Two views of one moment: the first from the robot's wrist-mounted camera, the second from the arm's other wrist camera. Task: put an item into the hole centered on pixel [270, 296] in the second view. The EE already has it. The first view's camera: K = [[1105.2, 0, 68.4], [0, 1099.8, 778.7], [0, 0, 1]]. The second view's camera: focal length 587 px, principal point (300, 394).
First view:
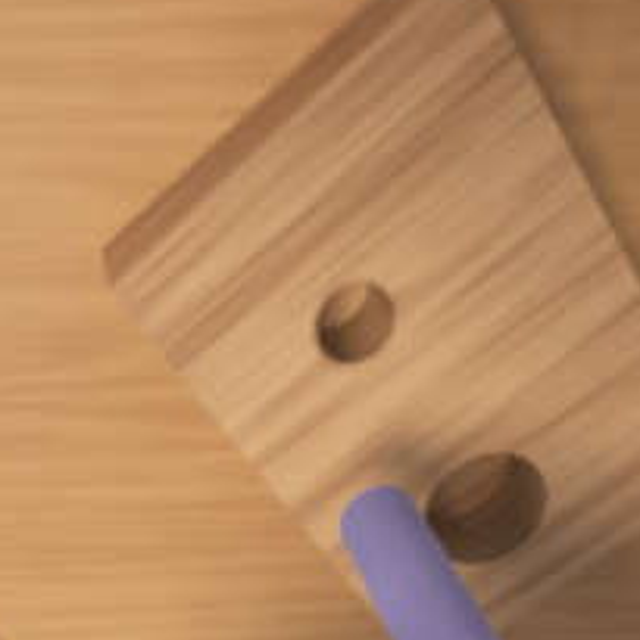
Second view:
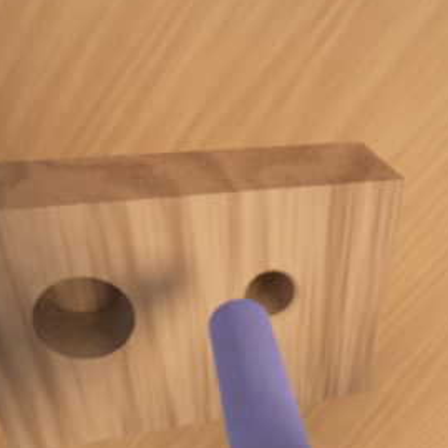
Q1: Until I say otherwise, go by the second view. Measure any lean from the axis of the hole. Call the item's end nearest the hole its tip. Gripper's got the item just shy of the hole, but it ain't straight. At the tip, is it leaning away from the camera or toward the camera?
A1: Away
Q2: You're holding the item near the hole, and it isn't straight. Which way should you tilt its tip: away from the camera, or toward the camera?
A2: toward
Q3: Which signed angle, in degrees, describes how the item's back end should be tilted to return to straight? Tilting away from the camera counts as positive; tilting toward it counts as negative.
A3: +3°
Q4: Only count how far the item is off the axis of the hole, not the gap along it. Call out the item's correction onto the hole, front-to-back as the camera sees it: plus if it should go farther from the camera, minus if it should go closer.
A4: +13.6 mm
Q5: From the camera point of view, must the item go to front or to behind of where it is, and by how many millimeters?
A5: To behind, 13.6 mm
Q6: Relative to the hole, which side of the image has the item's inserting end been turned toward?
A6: Right
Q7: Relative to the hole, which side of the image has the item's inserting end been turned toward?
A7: Right
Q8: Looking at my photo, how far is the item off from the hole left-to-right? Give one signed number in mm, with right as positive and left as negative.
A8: -6.5 mm
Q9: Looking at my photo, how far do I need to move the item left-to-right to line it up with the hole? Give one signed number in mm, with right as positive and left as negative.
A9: +6.5 mm
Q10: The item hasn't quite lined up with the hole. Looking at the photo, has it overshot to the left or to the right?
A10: It has overshot to the left.
